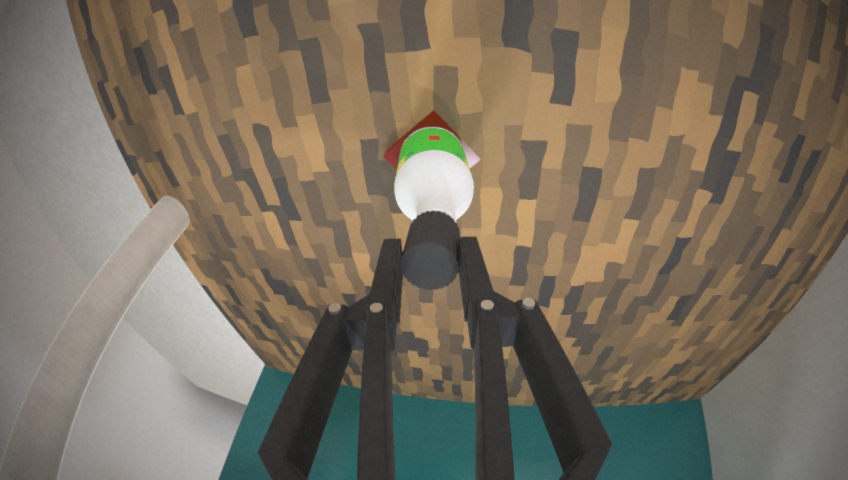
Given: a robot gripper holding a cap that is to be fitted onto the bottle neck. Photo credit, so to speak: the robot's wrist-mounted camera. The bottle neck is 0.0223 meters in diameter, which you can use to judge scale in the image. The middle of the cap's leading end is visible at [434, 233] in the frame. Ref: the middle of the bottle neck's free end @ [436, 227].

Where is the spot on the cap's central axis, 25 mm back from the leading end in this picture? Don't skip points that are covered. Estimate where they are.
[430, 261]
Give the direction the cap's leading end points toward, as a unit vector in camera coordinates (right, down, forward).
[0.10, -0.53, 0.84]
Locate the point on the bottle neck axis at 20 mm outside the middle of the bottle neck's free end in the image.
[437, 248]
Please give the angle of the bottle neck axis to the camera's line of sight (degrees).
31.9°
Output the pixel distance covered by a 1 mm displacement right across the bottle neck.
1.8
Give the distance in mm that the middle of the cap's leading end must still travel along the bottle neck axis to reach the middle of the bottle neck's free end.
7.5 mm
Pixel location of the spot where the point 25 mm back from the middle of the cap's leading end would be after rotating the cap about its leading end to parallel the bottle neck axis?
[435, 262]
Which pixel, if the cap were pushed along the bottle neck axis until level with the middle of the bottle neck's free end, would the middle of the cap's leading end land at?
[434, 225]
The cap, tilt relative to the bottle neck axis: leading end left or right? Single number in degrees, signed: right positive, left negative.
+5.8
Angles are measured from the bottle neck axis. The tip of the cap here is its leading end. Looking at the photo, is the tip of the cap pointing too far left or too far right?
It's pointing too far right.
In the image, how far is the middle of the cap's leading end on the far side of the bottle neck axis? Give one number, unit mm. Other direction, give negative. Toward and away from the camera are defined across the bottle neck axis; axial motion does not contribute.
-1.3
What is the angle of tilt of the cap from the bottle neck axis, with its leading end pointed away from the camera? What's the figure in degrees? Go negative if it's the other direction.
+2.0
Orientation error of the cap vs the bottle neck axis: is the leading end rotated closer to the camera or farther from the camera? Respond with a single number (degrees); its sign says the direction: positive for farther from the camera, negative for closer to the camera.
+2.0
